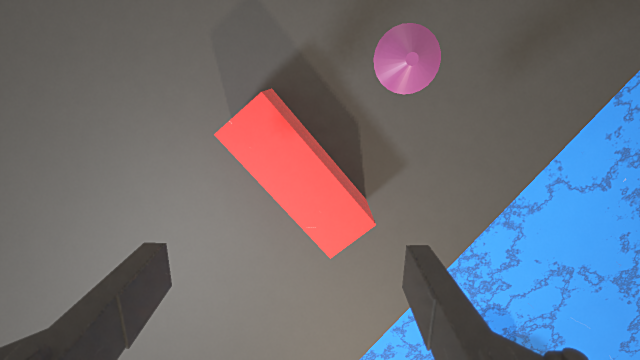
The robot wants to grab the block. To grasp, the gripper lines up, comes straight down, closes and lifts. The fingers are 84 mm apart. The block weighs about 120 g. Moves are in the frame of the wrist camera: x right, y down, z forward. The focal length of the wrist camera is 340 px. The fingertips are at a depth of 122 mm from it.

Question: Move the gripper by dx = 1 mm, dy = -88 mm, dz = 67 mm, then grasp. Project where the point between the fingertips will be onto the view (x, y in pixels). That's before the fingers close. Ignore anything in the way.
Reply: (301, 77)

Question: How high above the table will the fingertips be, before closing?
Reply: 20 mm

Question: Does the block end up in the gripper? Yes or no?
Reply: No
